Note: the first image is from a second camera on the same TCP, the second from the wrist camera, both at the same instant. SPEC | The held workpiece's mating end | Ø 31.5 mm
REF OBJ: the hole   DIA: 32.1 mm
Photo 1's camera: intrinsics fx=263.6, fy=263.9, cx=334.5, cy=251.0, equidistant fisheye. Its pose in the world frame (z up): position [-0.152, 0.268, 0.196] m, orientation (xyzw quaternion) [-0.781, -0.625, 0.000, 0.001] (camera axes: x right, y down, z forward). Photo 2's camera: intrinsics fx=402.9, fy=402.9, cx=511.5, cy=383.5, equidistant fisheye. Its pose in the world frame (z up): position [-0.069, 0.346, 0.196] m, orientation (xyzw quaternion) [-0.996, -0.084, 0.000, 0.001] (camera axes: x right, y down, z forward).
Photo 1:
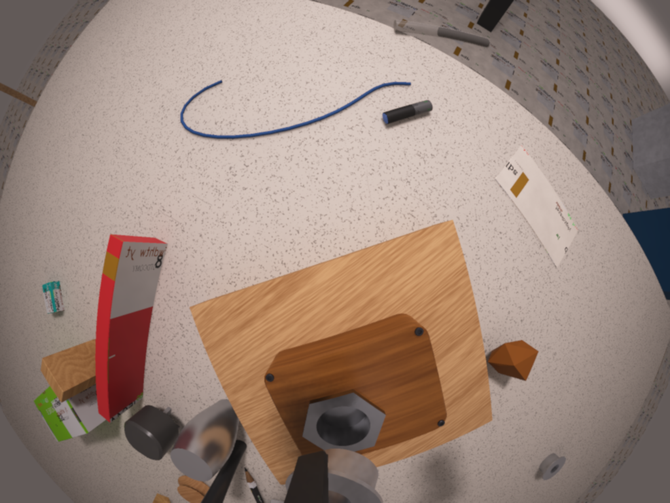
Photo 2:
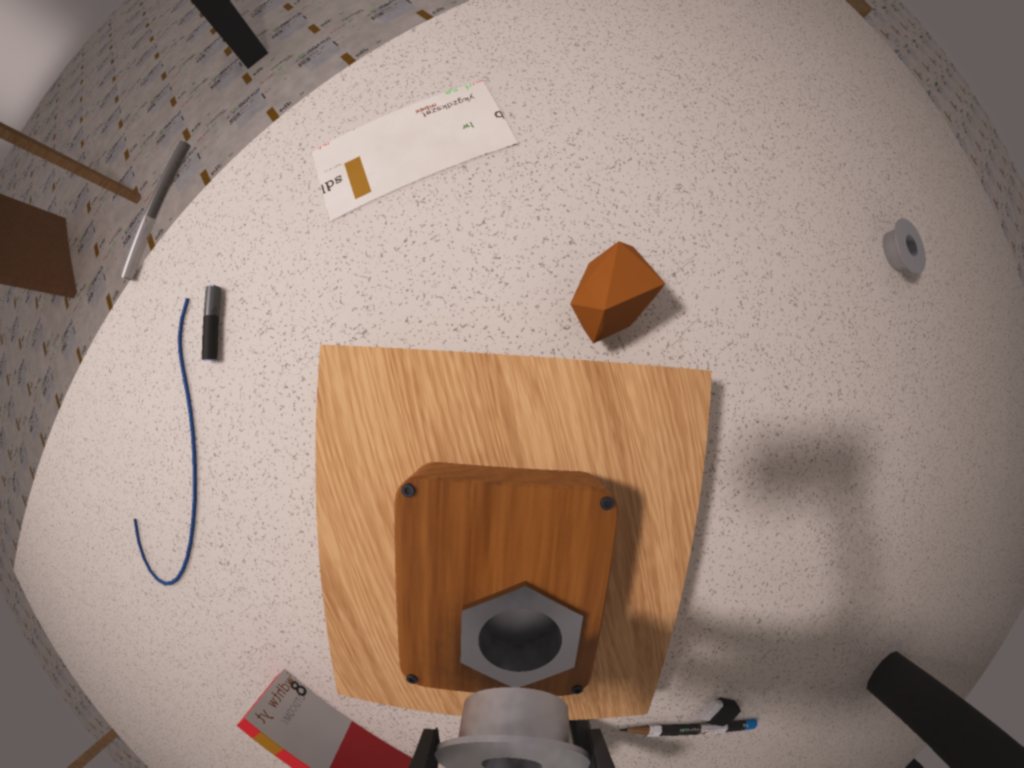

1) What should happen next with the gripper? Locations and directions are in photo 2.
Swing the held workpiece's tail end 4 degrees right and 18 degrees closer to the camera, pivoting on its leading end. Move the held workpiece 2.0 mm right and 0.6 mm farther from the camera. Then slide it straight in.
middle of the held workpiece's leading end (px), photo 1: (345, 470)
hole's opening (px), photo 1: (343, 427)
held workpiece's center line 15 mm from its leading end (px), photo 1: (335, 493)
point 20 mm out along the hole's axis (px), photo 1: (344, 448)
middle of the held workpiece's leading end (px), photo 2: (515, 710)
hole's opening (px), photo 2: (520, 642)
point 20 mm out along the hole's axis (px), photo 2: (521, 674)
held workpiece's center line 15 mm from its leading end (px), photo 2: (512, 752)
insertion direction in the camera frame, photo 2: [0.00, 0.00, 1.00]
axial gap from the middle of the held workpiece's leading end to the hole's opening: 38.7 mm
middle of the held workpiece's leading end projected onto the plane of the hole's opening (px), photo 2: (515, 640)
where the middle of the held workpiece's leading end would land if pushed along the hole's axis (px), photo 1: (343, 424)

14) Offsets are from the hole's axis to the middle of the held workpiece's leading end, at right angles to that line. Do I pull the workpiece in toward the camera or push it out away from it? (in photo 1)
Push it out away from the camera, 2.1 mm.

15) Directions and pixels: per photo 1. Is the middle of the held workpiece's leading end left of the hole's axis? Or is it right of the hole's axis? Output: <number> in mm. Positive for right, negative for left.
-0.1
